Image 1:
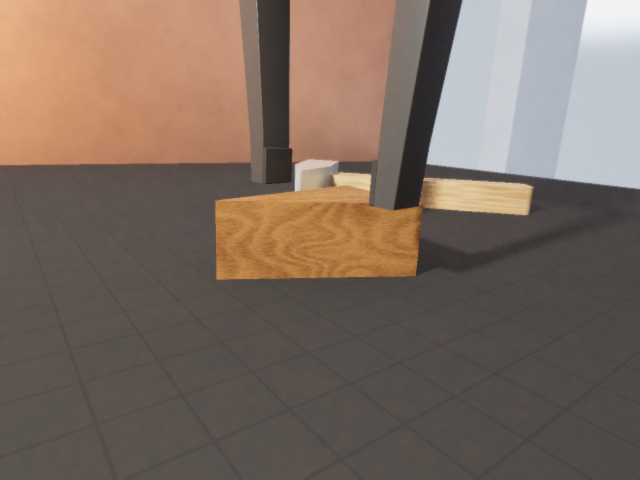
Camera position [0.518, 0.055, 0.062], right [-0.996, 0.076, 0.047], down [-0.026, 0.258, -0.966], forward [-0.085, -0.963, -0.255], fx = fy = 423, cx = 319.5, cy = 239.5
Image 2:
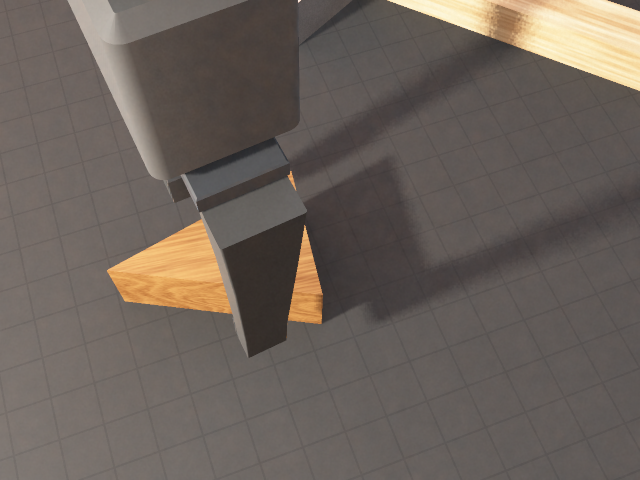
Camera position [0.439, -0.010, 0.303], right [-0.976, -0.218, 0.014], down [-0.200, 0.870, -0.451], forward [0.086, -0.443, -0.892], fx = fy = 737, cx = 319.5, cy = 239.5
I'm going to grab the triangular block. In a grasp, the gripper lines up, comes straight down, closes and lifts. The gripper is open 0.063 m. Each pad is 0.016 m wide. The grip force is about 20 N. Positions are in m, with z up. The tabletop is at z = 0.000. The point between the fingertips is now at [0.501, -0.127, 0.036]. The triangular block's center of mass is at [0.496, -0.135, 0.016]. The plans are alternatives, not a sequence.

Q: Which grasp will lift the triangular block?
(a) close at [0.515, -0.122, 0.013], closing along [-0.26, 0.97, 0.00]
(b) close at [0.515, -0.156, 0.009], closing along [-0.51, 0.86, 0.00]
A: (a)

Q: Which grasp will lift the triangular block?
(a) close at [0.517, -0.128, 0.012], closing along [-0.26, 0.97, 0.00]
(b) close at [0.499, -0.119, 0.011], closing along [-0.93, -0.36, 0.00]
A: (a)

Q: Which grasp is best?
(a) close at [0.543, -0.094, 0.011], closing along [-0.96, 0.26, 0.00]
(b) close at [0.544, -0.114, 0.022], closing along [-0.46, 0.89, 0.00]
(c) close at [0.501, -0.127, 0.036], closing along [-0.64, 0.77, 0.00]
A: (b)

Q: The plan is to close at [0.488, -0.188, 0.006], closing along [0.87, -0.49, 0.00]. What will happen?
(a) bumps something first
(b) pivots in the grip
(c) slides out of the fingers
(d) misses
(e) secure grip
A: d

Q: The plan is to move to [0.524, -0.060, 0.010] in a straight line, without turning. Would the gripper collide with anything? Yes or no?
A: Yes

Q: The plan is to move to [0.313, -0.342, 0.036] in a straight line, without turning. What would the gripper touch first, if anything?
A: Nothing
